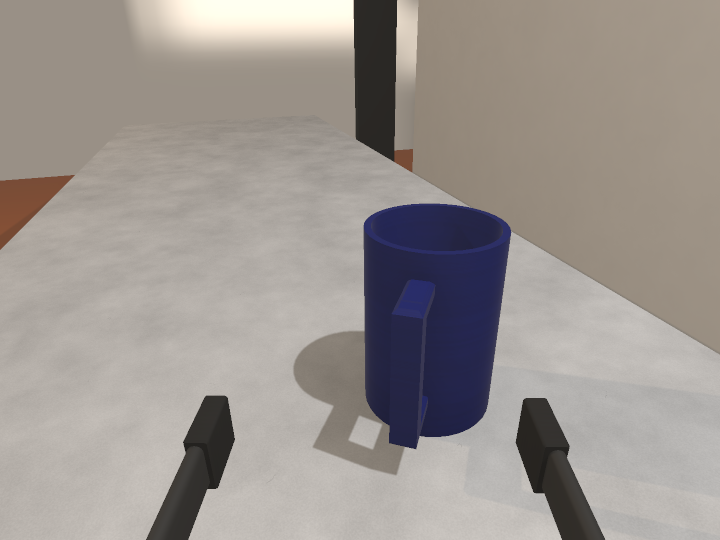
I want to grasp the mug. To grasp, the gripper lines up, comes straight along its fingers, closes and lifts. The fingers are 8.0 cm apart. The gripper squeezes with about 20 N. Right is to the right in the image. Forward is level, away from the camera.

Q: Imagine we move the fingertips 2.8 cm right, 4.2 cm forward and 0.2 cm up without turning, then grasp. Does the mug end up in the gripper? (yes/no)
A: no

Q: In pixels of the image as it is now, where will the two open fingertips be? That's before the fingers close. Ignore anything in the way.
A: [337, 330] and [561, 331]
